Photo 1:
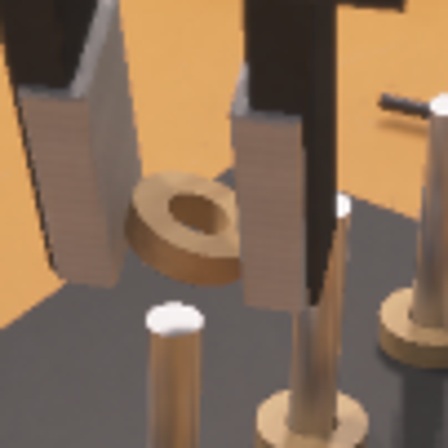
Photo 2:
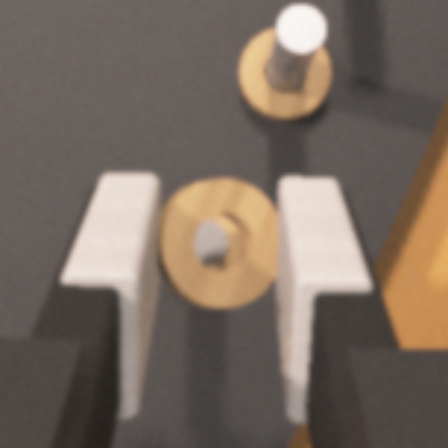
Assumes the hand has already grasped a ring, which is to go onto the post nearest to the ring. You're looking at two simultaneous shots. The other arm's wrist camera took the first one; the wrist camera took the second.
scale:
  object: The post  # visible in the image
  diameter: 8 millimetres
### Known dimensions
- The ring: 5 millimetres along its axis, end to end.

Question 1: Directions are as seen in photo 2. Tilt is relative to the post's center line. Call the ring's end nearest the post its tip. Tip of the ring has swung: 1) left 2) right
1
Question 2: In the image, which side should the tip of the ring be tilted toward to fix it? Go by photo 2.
Right
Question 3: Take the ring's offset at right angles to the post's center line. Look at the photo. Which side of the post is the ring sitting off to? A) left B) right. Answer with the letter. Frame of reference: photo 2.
B
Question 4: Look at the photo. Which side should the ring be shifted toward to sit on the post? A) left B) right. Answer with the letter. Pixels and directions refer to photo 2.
A
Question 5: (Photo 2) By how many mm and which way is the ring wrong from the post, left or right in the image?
1.6 mm right
